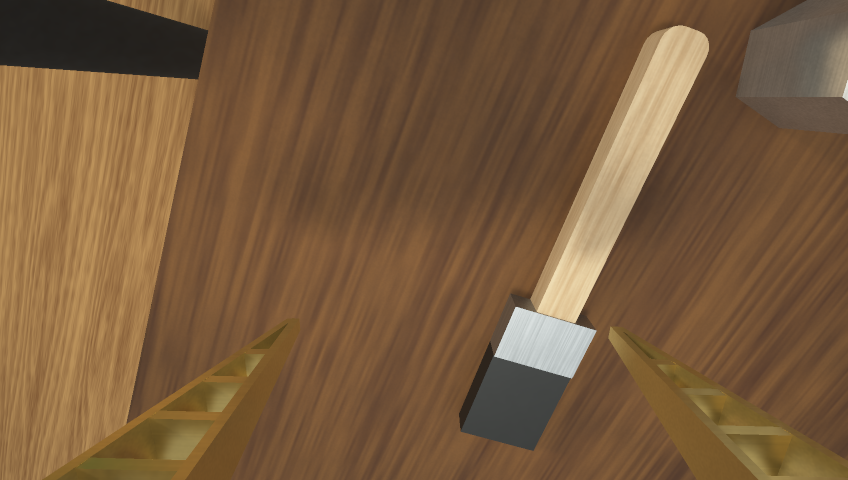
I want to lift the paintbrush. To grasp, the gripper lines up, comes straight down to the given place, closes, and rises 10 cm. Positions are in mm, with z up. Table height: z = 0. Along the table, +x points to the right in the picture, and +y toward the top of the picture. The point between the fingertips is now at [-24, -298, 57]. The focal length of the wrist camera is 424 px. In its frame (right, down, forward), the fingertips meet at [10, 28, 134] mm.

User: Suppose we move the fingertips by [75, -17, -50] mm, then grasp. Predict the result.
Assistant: It's held firmly, and lifts cleanly.

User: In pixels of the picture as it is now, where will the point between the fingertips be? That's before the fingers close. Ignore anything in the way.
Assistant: [618, 304]

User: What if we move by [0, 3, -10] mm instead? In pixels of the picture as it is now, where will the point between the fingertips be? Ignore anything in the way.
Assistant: [452, 305]

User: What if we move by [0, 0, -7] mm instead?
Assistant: [453, 317]
